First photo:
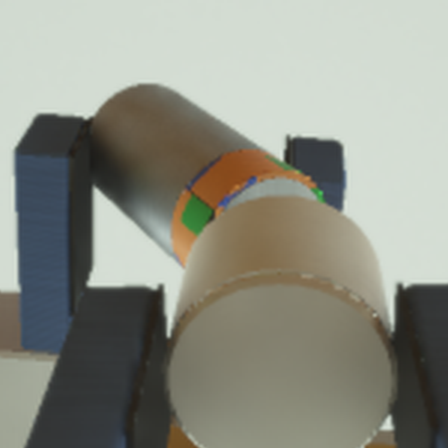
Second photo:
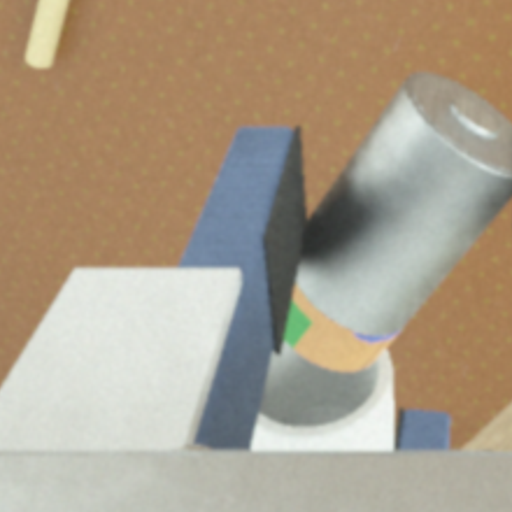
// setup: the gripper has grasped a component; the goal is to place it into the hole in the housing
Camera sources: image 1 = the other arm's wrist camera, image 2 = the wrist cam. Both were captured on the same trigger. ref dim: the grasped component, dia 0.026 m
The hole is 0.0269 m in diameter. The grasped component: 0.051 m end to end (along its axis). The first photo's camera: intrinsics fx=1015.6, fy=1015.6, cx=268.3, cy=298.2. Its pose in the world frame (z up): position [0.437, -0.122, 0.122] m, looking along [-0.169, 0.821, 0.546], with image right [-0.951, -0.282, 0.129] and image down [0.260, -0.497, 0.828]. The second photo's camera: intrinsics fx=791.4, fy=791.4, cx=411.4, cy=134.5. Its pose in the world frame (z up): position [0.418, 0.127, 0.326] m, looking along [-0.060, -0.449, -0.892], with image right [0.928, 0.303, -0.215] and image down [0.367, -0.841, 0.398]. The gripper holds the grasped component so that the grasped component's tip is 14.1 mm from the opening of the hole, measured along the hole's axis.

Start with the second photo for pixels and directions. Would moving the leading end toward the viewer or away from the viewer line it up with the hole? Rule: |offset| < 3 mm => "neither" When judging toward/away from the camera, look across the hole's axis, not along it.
neither
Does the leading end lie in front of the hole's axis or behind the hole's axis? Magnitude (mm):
Behind, 0.6 mm
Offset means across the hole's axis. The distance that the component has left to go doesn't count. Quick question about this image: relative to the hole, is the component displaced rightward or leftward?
It's displaced rightward.
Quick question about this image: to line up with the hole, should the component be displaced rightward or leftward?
It should be displaced leftward.
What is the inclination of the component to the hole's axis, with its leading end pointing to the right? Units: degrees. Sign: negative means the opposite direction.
-32
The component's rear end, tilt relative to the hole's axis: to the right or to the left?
Right
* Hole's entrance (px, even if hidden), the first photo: [282, 286]
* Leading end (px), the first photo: [266, 242]
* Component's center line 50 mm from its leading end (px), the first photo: [141, 144]
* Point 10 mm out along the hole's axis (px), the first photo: [283, 259]
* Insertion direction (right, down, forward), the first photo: [-0.02, 0.46, -0.89]
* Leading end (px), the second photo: [323, 315]
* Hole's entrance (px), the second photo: [312, 372]
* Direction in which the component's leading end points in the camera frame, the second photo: [-0.54, 0.73, 0.41]
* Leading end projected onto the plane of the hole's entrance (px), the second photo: [327, 368]
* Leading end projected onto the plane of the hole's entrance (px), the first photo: [264, 279]
